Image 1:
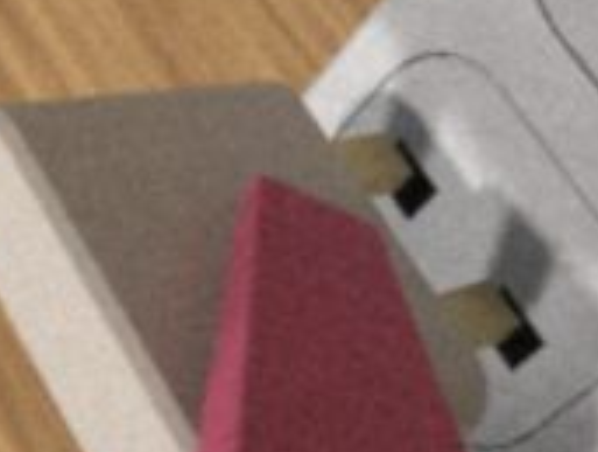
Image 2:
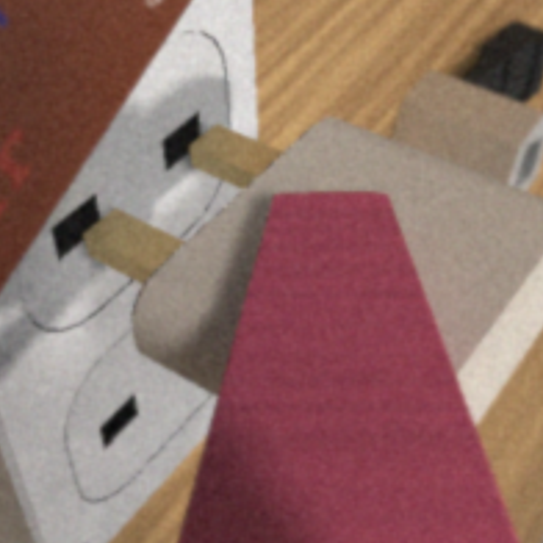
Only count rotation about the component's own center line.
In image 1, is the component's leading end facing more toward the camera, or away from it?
Away
